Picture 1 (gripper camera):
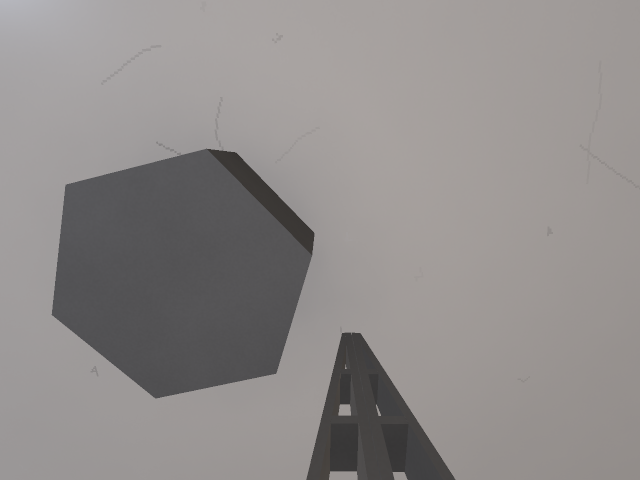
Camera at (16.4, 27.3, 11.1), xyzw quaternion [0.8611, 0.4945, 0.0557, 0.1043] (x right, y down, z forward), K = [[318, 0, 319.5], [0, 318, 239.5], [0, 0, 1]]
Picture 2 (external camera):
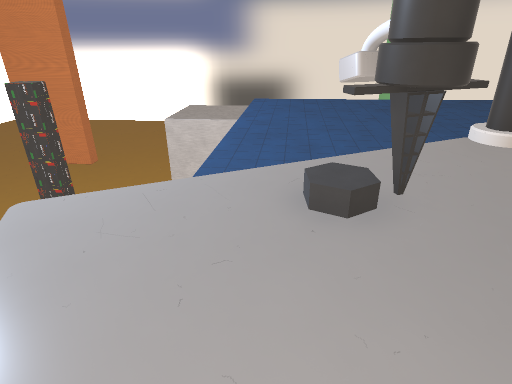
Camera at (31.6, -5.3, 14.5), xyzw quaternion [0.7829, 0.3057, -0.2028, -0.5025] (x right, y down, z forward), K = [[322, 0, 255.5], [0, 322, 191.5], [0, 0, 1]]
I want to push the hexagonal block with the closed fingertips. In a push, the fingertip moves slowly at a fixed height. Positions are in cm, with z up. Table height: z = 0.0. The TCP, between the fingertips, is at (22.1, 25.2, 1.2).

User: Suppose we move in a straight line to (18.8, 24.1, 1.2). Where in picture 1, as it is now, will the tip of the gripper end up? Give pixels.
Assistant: (274, 278)

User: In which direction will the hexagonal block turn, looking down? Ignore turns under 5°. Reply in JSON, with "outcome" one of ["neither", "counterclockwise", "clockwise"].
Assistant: {"outcome": "counterclockwise"}
